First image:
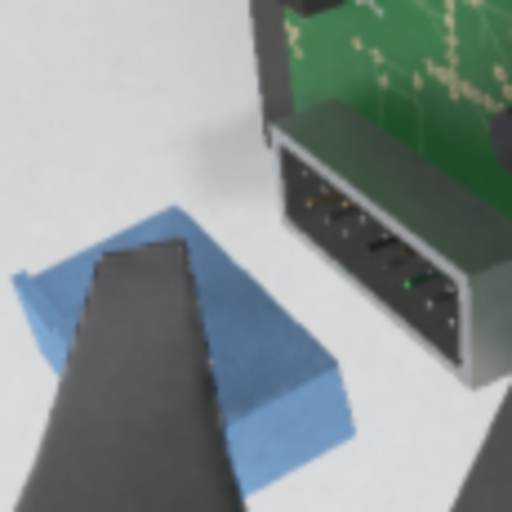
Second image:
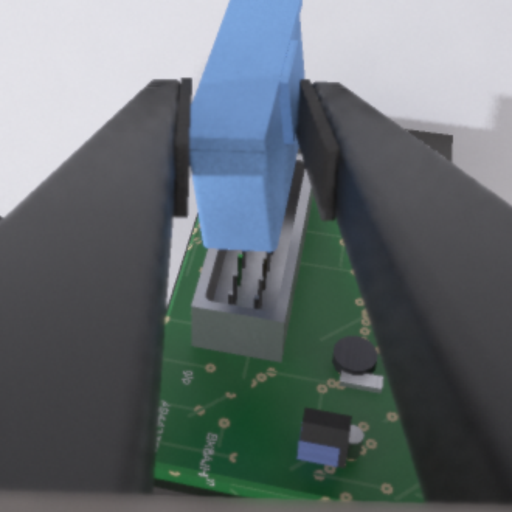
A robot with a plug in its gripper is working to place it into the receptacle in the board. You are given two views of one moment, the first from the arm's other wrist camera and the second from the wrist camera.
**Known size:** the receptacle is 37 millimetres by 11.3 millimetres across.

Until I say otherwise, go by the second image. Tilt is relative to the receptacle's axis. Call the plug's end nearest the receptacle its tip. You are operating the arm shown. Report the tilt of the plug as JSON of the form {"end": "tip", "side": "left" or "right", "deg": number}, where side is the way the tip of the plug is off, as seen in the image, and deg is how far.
{"end": "tip", "side": "right", "deg": 7}
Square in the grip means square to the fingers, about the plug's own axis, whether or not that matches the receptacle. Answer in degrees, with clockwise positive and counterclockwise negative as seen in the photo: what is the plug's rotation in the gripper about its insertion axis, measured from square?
+12°
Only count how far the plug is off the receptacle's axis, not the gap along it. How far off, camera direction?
3.6 mm too close to the camera.
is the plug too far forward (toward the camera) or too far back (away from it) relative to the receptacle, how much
too far forward, 3.6 mm
